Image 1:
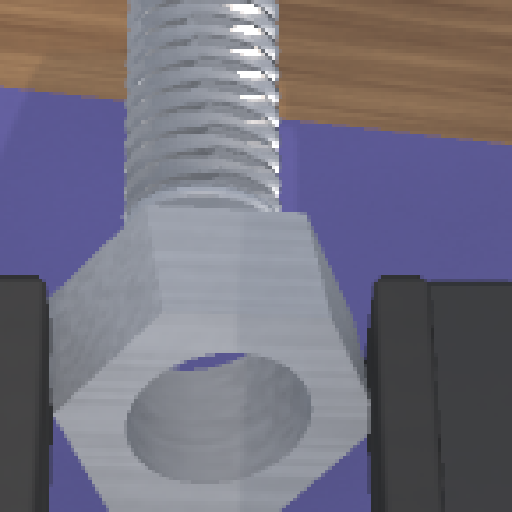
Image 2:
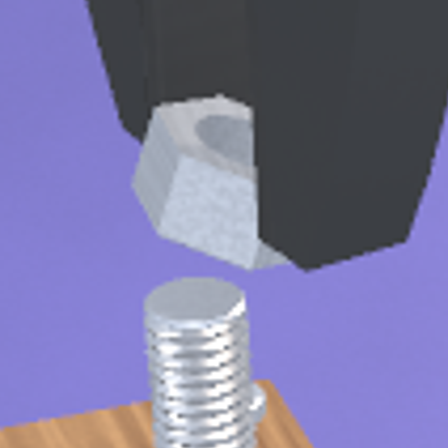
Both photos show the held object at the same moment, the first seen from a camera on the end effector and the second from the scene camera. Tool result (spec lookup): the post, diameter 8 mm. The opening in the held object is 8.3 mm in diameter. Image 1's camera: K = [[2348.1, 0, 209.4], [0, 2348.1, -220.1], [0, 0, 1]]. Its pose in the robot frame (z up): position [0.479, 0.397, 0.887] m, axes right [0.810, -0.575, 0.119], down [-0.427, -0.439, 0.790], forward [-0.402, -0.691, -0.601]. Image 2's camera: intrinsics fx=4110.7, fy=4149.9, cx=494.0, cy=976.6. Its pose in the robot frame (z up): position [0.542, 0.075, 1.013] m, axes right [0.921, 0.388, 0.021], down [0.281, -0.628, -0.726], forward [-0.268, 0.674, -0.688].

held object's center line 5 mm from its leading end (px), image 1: [213, 388]
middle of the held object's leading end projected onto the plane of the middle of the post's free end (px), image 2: [226, 288]
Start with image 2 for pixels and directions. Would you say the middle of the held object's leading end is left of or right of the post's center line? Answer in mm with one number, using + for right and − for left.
2.4
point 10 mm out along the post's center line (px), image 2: [186, 177]
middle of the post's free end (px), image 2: [195, 299]
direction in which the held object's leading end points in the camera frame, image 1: [-0.14, -0.54, 0.83]
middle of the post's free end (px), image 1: [202, 232]
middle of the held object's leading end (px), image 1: [198, 307]
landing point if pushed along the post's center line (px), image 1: [199, 204]
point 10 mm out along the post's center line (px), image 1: [201, 427]
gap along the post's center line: 5.3 mm
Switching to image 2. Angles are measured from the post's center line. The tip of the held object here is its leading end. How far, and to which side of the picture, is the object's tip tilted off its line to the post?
20° to the left
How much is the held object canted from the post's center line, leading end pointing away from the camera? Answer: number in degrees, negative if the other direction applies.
-1
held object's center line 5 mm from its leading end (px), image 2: [241, 164]
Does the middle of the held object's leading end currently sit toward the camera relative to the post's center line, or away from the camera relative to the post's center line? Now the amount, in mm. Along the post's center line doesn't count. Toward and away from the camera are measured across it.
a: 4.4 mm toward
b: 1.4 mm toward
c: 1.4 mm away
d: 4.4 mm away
c
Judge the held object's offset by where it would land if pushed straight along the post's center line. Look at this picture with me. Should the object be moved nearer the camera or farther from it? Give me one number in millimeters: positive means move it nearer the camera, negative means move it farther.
+1.4 mm
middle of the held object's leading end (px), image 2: [222, 224]
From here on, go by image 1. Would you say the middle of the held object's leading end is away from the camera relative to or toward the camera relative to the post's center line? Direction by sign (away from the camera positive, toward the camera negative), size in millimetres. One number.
-2.8
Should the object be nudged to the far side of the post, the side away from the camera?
Yes
